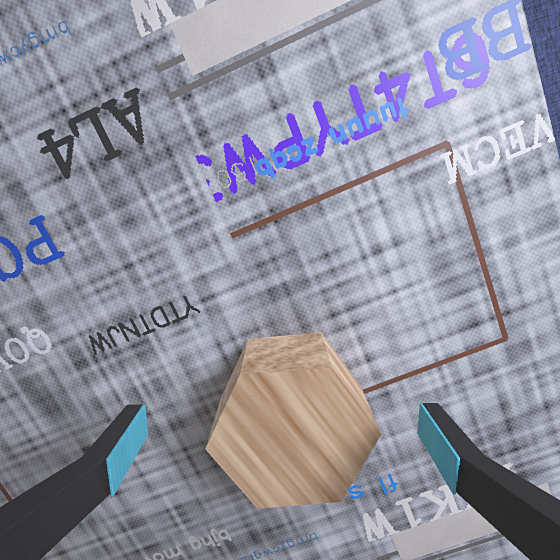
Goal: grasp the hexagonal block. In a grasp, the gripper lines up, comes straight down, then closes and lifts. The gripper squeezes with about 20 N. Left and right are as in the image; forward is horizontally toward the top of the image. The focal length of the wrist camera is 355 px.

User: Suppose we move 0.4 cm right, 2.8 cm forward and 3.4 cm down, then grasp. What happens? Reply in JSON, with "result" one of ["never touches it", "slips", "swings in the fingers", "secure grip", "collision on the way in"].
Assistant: {"result": "never touches it"}

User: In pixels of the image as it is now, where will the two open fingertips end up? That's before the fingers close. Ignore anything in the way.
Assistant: (175, 323) and (404, 322)

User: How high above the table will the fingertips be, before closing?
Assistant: 1.2 cm

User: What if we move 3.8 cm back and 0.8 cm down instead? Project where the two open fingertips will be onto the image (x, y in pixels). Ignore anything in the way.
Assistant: (160, 485) and (404, 484)

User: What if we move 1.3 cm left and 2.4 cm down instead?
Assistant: (138, 388) and (371, 387)

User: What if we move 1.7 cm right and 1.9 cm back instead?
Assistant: (192, 461) and (456, 460)

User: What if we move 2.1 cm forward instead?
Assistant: (142, 371) and (422, 370)
